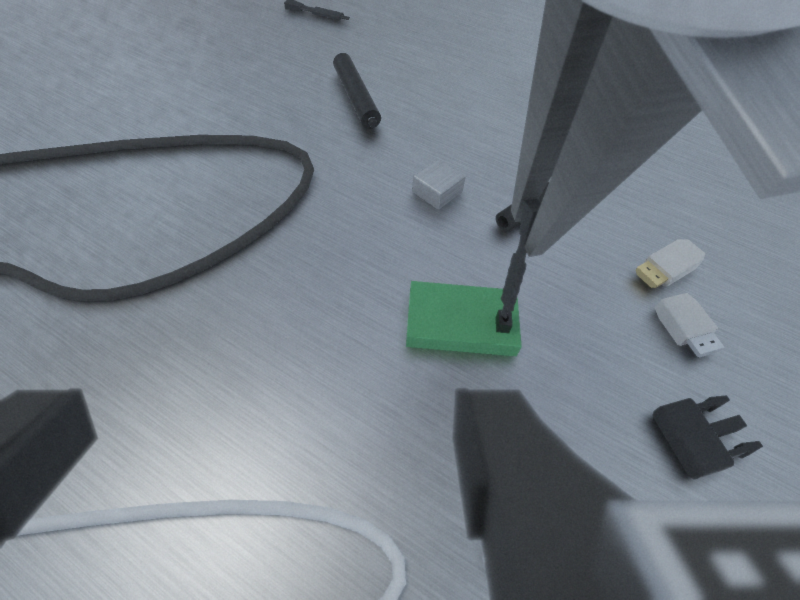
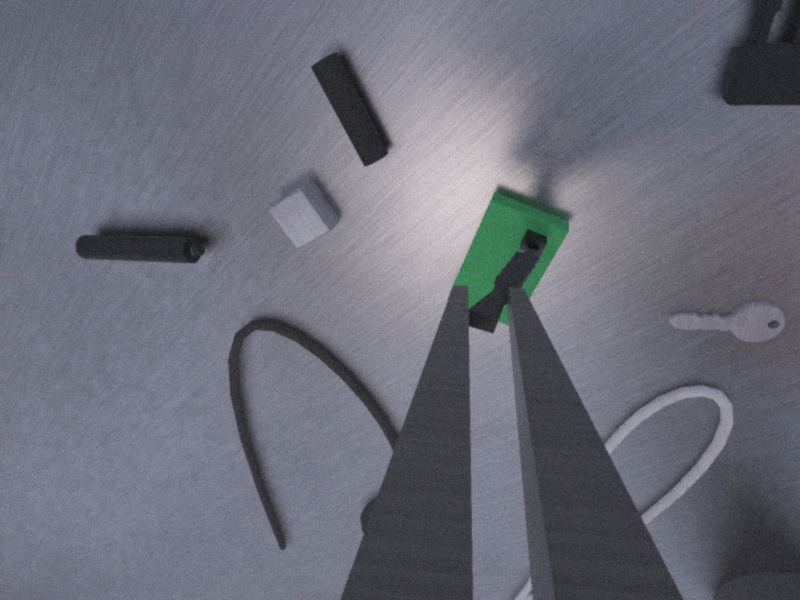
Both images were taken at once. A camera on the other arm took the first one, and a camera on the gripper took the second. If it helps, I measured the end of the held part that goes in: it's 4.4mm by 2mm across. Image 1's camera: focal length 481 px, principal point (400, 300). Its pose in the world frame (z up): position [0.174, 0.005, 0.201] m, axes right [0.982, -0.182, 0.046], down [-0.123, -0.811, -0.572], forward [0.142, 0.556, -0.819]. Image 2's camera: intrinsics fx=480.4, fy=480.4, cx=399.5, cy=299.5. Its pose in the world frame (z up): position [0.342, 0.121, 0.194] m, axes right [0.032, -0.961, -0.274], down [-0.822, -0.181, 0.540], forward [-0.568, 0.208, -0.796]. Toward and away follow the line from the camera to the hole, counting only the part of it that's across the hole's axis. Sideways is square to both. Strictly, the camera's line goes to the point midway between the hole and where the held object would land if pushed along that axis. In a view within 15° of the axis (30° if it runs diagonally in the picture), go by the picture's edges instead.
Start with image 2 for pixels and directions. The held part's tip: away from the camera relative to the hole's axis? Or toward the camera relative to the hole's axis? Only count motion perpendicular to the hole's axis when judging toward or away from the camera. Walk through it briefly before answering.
Image 2: leading end at (531, 250), hole at (533, 246)
Image 1: leading end at (503, 315), hole at (505, 317)
Let g be the gap along the axis, d the offset away from image 2's camera, and s the offset to the right in image 2
s ≈ -0.4 mm
In image 2 it looks 1.7 mm out along the axis: 0.45 g + 0.89 d = 1.7
In image 1 it looks 0.6 mm out along the axis: 0.59 g - 0.53 d - 0.62 s = 0.6
Solving: g = 1.6 mm, d = 1.1 mm
Final answer: away
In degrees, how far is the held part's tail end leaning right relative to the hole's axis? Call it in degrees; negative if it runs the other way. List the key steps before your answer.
Leading end at (531, 250)
50 mm back along its center line: (489, 309)
If it were straight, that would be at (522, 324)
The difference has a component of 34.6 px left
At about 3.27 px/mm, that's 34.6 / 3.27 = 10.6 mm
Its tail end leans asin(10.6 / 50) = 12° that way, so its leading end points right
Final answer: -12
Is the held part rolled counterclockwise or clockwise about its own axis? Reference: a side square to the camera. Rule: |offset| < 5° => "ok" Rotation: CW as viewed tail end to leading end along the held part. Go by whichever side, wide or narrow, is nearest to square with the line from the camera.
counterclockwise
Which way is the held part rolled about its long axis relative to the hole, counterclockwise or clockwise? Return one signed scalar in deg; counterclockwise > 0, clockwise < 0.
17
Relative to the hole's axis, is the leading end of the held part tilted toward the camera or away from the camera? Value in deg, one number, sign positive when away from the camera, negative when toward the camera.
4
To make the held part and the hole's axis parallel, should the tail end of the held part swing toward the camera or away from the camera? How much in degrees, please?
away, 4°
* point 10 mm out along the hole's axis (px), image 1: (510, 305)
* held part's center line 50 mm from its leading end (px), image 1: (529, 223)
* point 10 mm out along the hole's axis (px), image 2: (531, 258)
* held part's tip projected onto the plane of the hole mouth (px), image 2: (531, 249)
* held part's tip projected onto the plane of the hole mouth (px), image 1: (503, 317)
